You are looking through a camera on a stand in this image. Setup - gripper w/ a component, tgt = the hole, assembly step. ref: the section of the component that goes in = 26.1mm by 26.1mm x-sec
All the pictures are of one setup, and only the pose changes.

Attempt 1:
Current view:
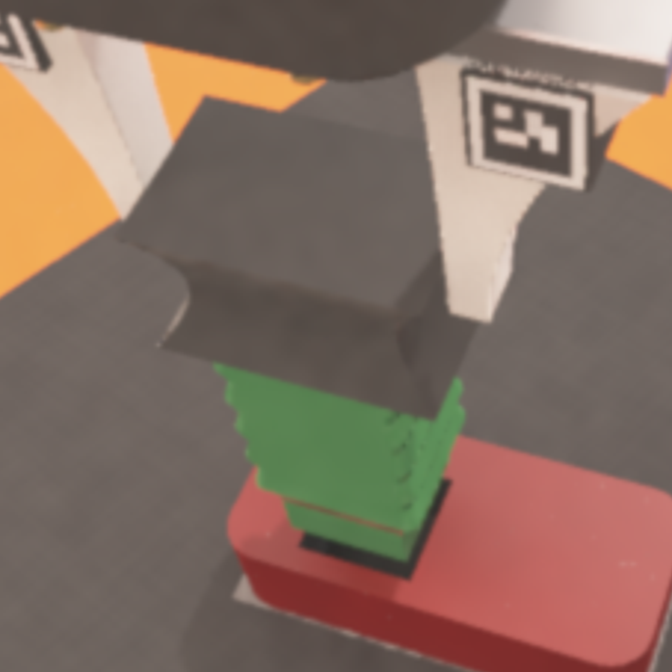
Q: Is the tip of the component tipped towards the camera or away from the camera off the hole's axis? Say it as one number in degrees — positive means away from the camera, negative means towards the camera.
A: 0
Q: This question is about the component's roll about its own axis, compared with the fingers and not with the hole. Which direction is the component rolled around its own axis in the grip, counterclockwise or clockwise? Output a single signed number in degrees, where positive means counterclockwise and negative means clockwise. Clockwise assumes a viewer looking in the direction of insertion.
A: 0
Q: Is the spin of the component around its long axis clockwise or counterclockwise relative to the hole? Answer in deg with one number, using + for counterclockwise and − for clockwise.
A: 0

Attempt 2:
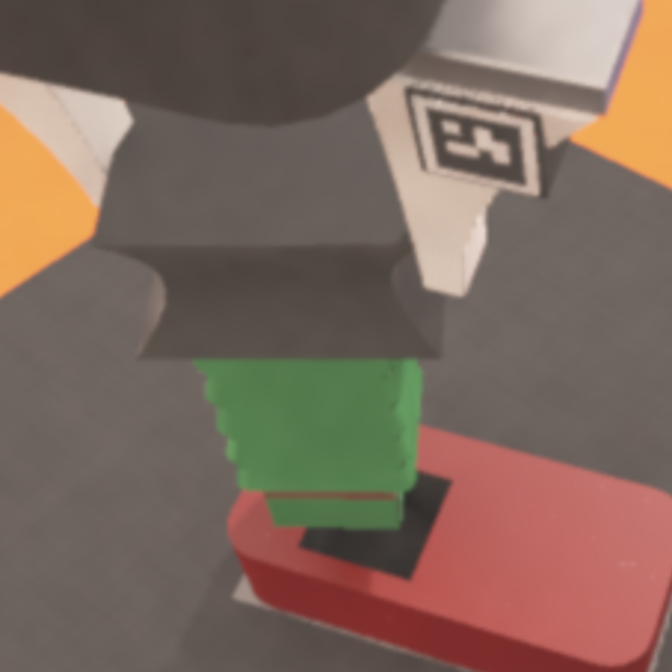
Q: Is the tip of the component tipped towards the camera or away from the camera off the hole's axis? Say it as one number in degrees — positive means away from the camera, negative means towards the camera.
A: 0
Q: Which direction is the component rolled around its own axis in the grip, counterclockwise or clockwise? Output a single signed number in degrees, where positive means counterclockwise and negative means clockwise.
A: 18
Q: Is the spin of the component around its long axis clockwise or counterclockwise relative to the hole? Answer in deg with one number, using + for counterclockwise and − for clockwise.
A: 18
